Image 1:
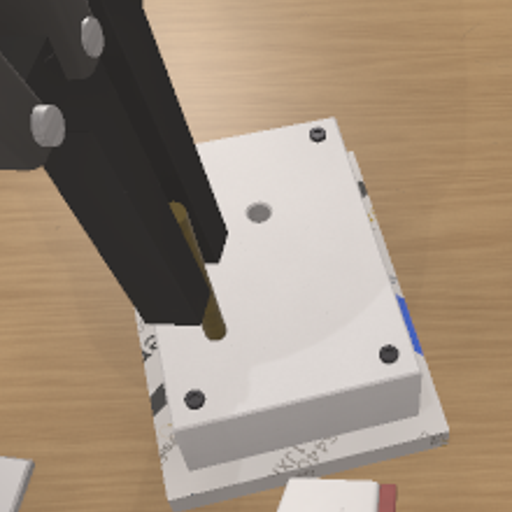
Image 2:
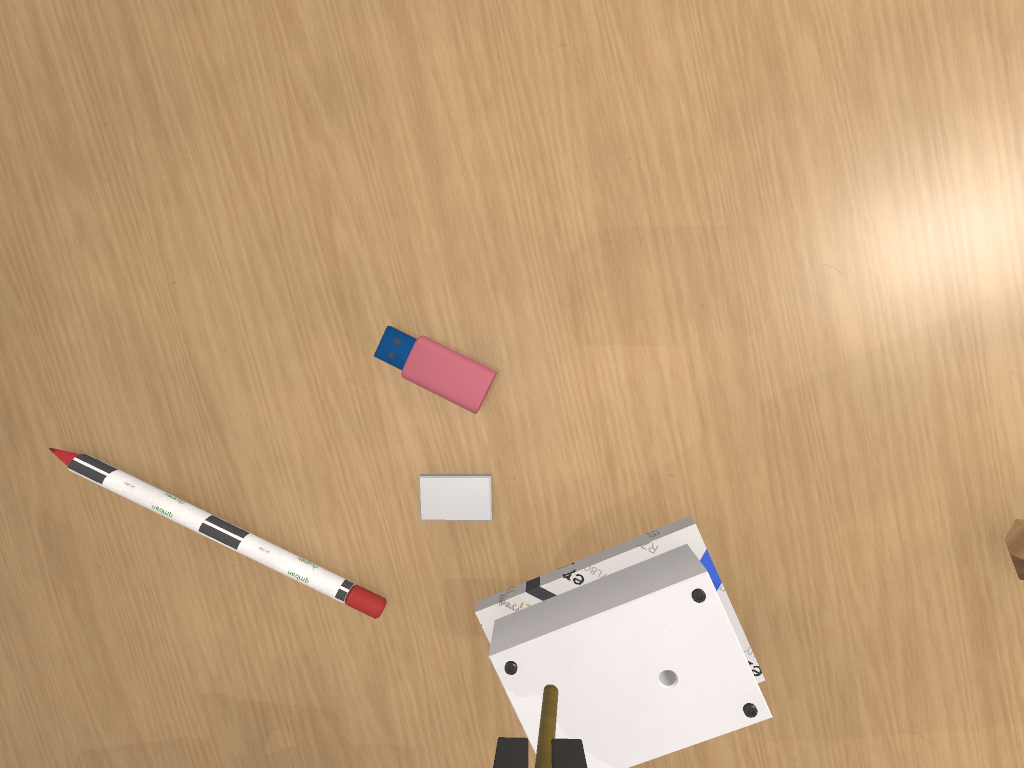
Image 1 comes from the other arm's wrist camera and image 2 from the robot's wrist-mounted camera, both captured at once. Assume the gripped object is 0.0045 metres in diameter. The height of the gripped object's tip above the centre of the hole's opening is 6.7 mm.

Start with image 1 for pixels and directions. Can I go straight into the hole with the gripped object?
No. Swing the gripped object's tail end 5 deg away from the camera, pivoting on its leading end. Shift the gripped object 14.1 mm right and 33.5 mm away from the camera. Then guide it straight in.
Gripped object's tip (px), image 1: (215, 331)
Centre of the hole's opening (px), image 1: (259, 212)
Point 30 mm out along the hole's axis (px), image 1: (242, 113)
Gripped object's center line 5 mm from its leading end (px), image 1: (211, 319)
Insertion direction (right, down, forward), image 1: [-0.01, 0.50, 0.86]
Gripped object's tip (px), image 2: (551, 691)
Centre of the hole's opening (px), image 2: (667, 679)
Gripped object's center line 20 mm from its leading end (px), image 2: (545, 752)
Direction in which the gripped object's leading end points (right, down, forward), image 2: [0.16, -0.09, 0.98]
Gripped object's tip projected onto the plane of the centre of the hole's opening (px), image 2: (550, 674)
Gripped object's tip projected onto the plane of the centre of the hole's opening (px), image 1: (220, 349)
